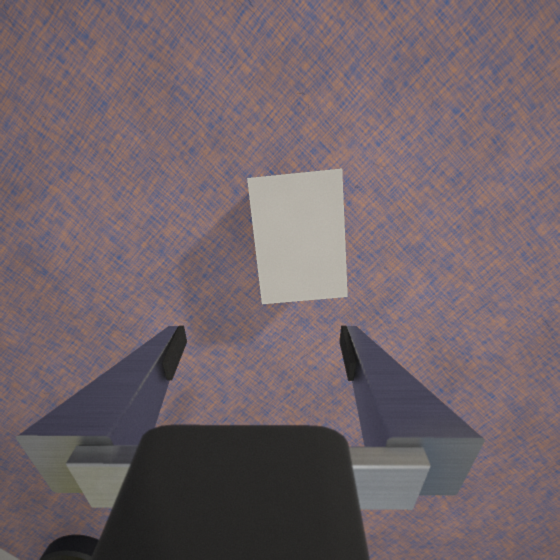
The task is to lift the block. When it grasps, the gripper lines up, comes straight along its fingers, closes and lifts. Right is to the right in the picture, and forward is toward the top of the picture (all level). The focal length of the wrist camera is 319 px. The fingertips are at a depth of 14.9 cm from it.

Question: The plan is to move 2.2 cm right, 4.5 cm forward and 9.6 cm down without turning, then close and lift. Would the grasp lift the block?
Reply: Yes

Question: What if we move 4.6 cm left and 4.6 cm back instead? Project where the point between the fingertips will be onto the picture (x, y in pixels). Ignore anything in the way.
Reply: (172, 416)

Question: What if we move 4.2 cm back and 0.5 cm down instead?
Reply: (264, 404)

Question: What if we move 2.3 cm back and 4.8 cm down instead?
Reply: (268, 334)

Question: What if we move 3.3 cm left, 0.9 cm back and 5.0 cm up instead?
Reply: (152, 423)
